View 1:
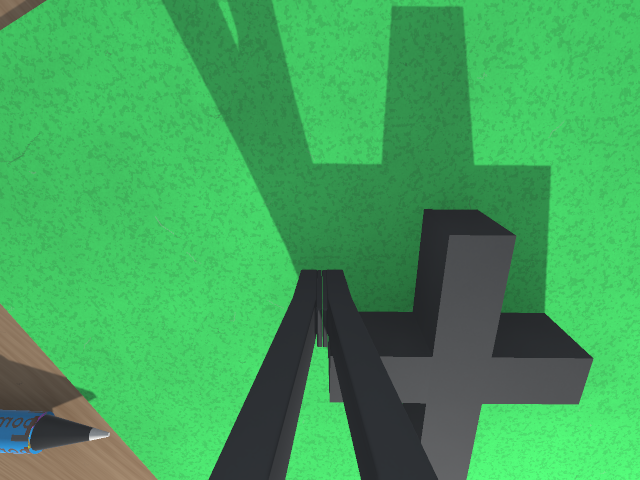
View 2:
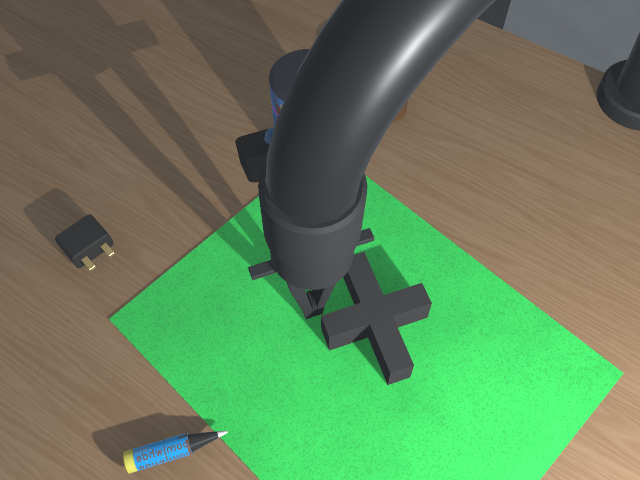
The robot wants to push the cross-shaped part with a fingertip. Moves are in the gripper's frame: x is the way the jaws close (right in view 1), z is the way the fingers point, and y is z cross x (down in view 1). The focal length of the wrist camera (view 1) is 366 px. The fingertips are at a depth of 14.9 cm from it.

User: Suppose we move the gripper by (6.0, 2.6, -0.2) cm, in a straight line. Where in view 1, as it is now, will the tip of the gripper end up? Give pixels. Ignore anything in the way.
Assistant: (461, 339)

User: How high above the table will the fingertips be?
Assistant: 1.1 cm

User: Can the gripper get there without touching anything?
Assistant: No.
